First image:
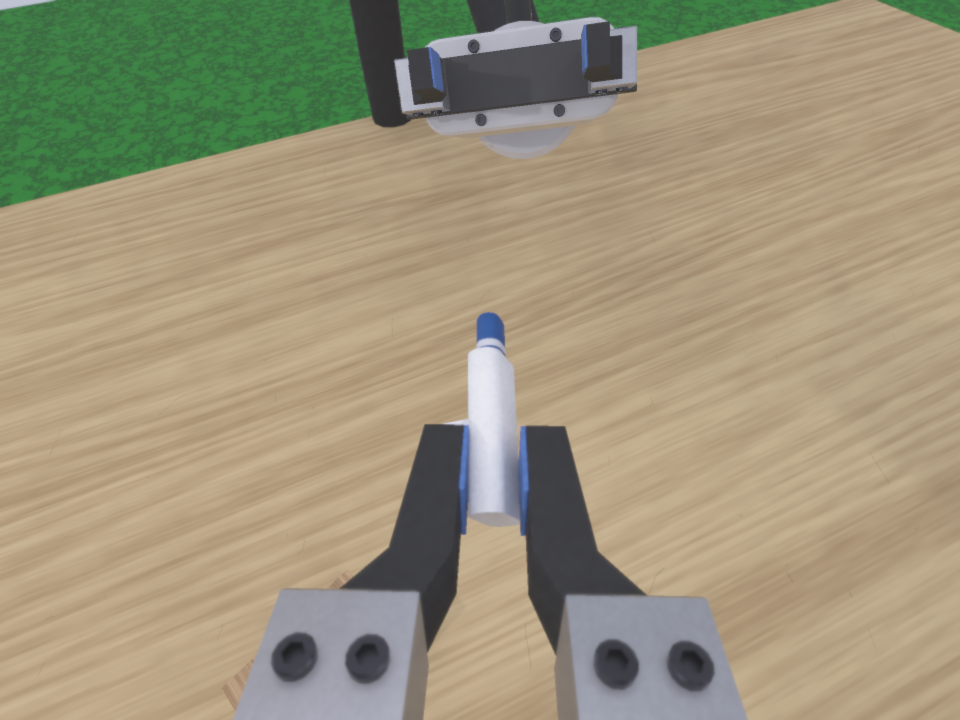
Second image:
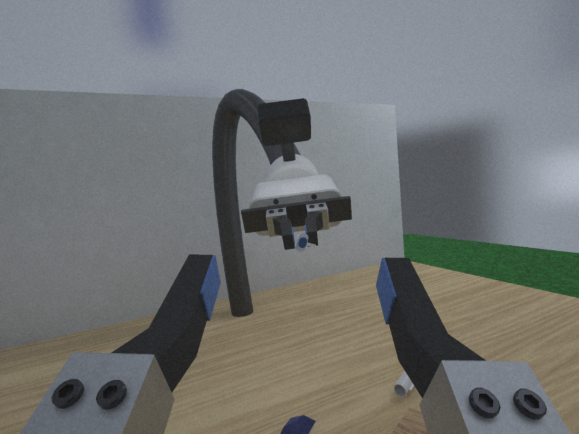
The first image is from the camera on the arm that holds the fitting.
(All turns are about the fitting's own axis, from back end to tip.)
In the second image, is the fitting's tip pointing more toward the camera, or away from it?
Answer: toward

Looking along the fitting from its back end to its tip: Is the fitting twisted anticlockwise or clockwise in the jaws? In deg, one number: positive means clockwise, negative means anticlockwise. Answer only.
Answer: -23.0
